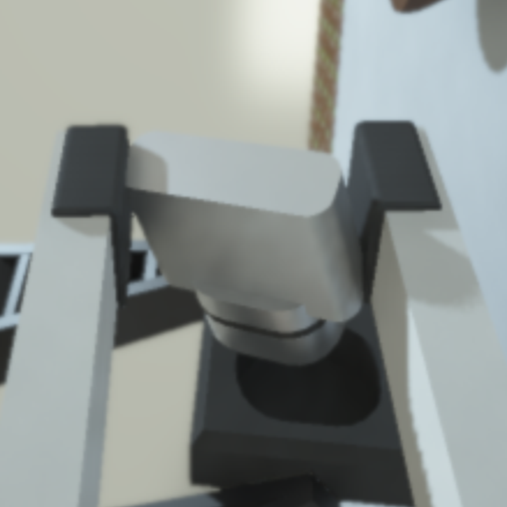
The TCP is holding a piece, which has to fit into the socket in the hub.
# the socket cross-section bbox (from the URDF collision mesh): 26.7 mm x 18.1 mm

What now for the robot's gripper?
Tilt the piece's rear end 15° to the right, pivoting on its leading end. Turn it 16° anticlockwise, as seen from its rear end. Shift the piece 6.6 mm to the right and 1.6 mm toward the viewer. Then push it straight in.
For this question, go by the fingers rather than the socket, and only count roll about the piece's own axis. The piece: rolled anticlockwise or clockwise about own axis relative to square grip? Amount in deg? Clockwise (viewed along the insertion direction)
23° clockwise
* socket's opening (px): (309, 370)
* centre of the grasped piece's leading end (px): (276, 316)
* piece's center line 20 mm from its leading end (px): (251, 244)
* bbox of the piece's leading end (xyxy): [214, 273, 342, 365]
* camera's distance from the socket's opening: 16.6 cm
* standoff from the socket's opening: 12.2 mm
